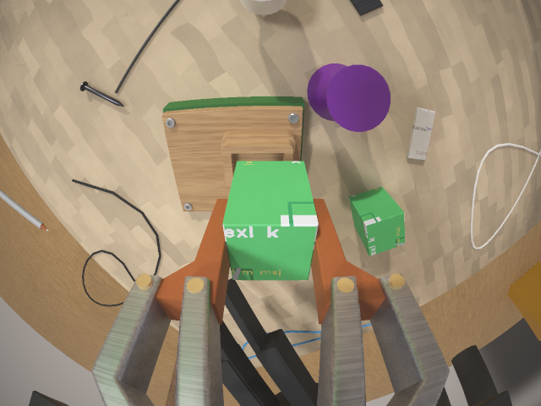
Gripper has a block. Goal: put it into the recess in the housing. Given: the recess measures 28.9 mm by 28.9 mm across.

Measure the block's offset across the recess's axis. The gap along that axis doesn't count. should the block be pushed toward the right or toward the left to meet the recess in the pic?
toward the left
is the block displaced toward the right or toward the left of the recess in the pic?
toward the right
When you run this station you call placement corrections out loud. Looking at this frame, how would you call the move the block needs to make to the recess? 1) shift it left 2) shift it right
1
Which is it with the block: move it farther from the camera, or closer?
Move it farther from the camera, 11.3 mm.
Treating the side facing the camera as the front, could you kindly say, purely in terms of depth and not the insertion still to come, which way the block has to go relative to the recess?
Toward the back
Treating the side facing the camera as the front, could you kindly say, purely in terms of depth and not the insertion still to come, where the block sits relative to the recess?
In front of it
